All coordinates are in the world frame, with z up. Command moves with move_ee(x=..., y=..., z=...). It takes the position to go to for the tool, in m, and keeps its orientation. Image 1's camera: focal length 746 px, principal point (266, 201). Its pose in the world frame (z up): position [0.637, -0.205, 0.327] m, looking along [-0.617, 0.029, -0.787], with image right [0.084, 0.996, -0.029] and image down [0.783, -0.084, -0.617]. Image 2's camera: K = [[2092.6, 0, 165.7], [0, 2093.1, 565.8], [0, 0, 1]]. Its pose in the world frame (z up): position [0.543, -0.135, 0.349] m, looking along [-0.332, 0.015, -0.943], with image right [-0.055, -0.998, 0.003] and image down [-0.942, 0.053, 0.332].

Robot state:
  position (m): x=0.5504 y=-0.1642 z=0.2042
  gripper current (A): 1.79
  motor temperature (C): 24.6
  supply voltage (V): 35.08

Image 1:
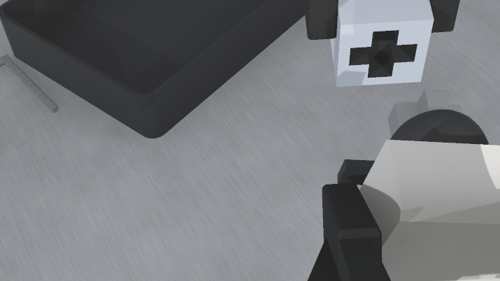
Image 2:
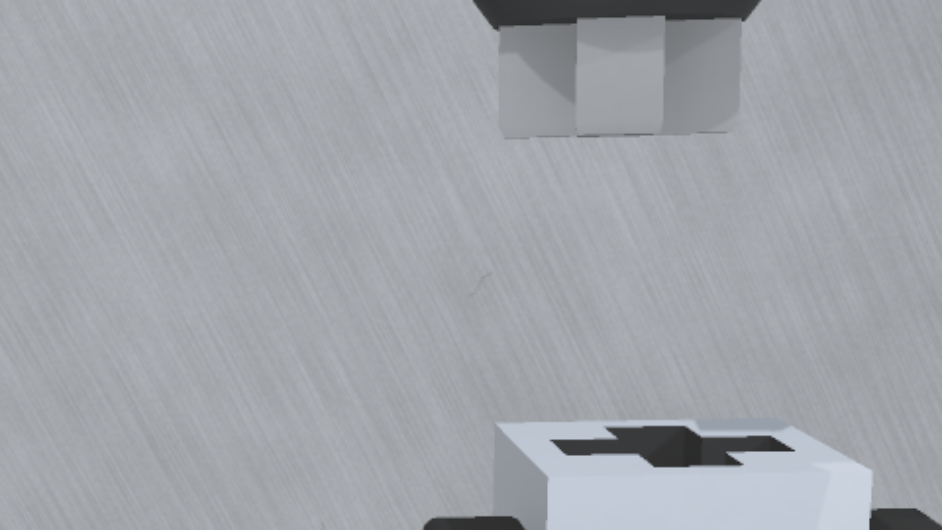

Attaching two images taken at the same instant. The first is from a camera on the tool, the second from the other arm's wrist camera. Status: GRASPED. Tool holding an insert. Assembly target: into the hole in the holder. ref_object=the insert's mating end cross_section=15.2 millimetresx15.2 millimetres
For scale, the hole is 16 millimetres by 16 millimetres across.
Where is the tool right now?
x=0.5504 y=-0.1642 z=0.2042
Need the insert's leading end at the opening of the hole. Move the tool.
move_ee(x=0.5279, y=-0.1690, z=0.2012)
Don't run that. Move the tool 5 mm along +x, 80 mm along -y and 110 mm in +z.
move_ee(x=0.5554, y=-0.2442, z=0.3142)
